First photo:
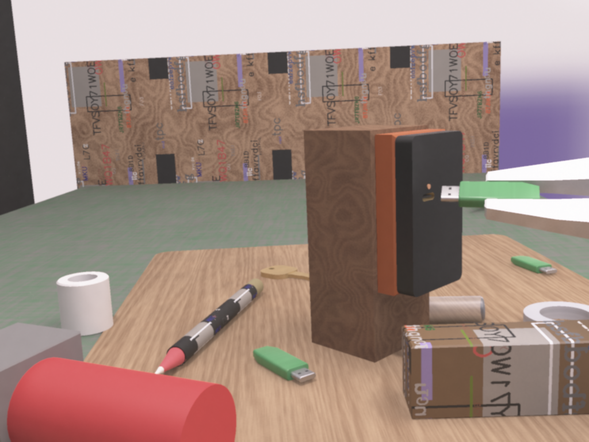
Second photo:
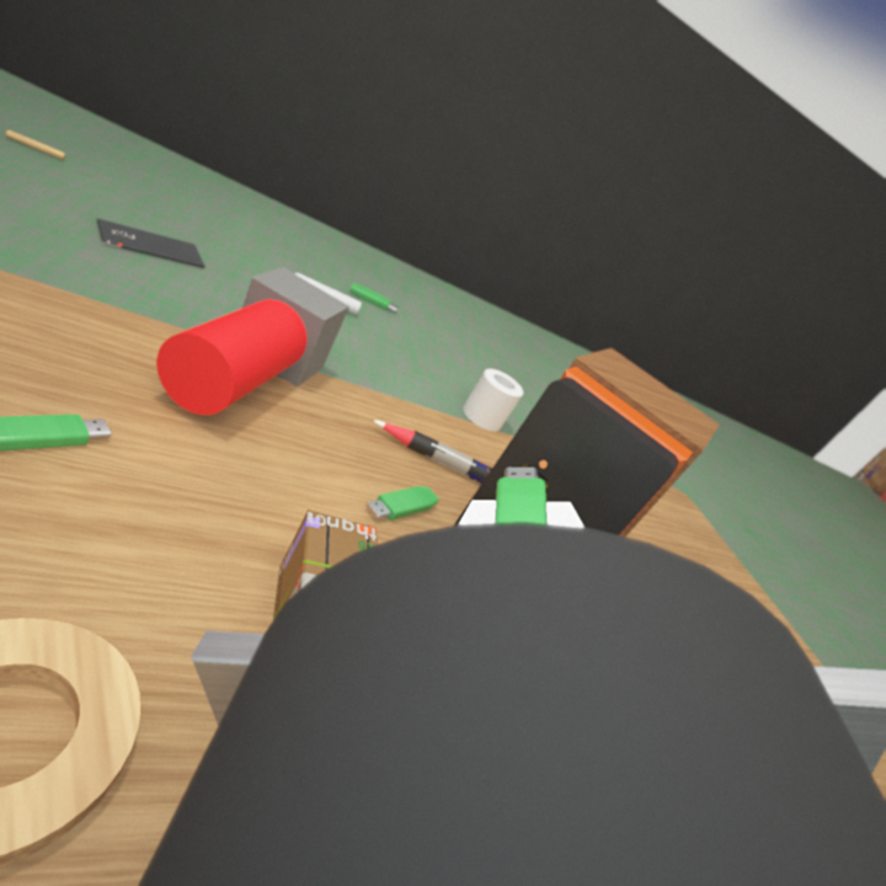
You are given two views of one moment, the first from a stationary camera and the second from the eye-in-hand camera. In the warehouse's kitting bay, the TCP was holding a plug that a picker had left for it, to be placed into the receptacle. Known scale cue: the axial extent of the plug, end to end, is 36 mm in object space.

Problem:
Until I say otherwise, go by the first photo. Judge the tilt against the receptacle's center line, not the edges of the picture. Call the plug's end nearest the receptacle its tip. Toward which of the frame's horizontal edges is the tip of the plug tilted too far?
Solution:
Toward the bottom edge

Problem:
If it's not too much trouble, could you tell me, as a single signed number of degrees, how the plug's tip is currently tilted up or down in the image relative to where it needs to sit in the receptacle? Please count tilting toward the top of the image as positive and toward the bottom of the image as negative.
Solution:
-4°

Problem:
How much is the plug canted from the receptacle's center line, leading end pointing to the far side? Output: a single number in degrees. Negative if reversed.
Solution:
-28

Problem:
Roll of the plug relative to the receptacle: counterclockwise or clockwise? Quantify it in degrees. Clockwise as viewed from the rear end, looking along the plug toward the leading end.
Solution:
Counterclockwise, 30°

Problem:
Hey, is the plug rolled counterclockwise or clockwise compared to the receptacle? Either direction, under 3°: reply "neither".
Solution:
Counterclockwise

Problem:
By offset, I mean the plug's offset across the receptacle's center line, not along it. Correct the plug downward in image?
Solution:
Yes

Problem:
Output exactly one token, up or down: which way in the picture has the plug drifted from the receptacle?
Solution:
up

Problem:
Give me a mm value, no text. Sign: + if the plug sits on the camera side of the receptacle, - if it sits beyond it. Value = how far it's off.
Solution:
2.8

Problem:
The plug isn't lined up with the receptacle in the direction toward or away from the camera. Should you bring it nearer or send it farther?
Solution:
Farther
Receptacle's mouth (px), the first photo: (428, 196)
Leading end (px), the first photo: (441, 193)
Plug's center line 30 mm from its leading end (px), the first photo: (522, 195)
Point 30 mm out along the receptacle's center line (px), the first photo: (497, 202)
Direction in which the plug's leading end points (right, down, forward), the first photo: [-0.96, -0.03, 0.29]
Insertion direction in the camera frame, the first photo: [-0.70, -0.10, 0.70]
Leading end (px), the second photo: (520, 471)
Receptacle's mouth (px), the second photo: (535, 475)
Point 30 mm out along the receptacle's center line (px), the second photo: (484, 509)
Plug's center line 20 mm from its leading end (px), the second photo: (520, 518)
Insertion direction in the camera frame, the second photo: [0.51, -0.21, 0.83]
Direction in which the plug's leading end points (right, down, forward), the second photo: [0.12, -0.49, 0.86]
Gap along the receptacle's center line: 7.6 mm
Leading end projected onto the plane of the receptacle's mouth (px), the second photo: (532, 464)
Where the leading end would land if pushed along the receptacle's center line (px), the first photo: (424, 192)
